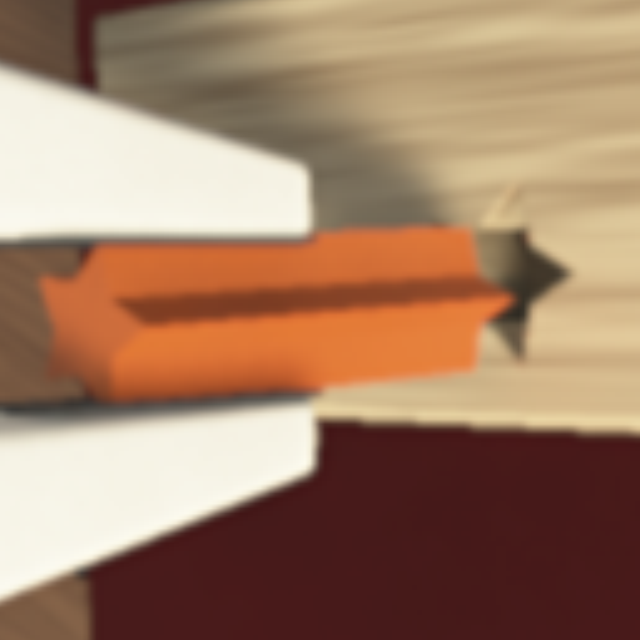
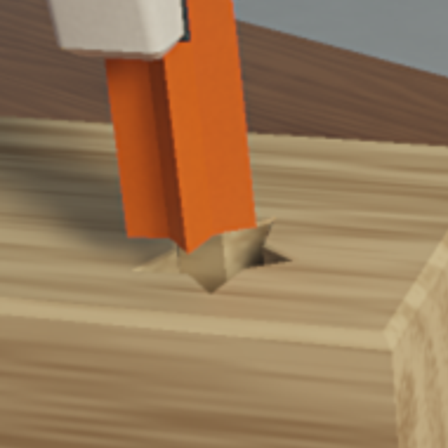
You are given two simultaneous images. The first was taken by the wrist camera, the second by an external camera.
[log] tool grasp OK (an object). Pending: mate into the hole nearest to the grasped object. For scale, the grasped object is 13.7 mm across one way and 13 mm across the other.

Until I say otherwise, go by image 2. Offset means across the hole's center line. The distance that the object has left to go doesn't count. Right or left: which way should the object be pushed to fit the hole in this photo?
It should be pushed to the right.

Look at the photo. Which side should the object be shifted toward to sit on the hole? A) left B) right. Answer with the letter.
B

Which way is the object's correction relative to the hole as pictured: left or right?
Right

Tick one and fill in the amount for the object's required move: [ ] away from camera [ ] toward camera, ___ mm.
Away from camera, 1.4 mm

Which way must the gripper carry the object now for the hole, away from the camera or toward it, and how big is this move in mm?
Away from the camera, 1.4 mm.

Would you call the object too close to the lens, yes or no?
Yes
